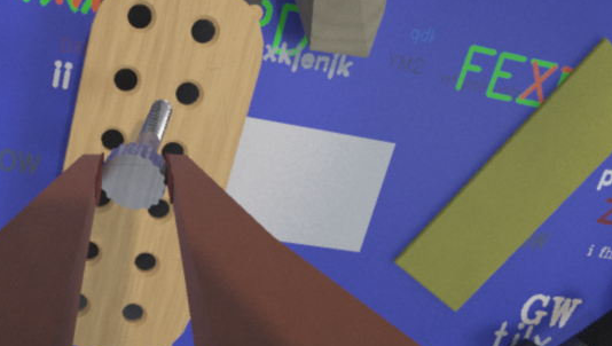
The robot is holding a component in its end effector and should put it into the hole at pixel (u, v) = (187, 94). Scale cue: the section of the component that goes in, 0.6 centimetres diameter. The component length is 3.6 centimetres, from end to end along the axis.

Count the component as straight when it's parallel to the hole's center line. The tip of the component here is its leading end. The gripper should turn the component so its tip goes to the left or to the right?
So the tip goes to the left.
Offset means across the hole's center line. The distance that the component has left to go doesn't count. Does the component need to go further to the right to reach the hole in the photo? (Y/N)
Y
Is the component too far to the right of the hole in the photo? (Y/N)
N
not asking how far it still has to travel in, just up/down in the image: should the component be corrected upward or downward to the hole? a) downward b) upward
b
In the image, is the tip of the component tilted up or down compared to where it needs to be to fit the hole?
up
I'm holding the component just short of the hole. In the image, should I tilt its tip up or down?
Down
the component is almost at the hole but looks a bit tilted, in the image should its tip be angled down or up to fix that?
its tip should be angled down.
